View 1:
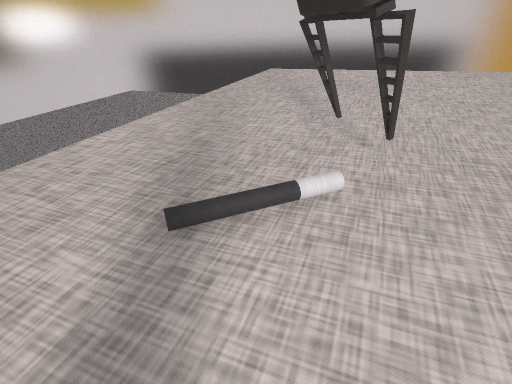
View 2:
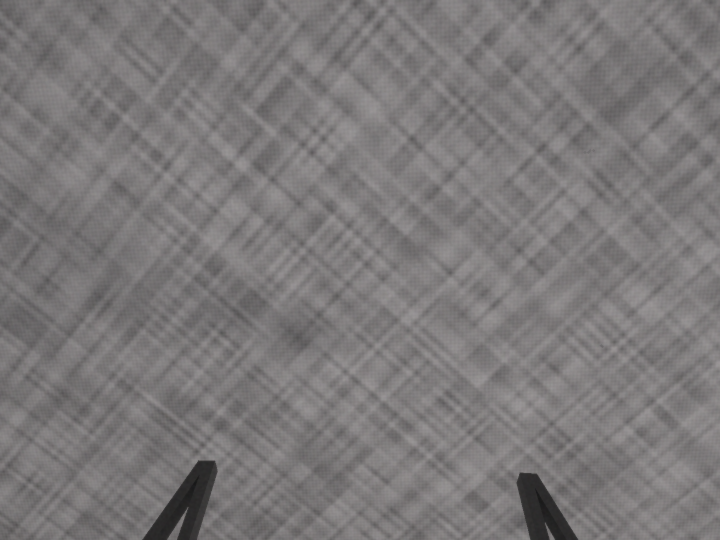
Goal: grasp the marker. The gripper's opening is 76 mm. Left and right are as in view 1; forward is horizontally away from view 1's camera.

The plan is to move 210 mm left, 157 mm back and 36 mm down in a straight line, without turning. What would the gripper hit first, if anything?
The table
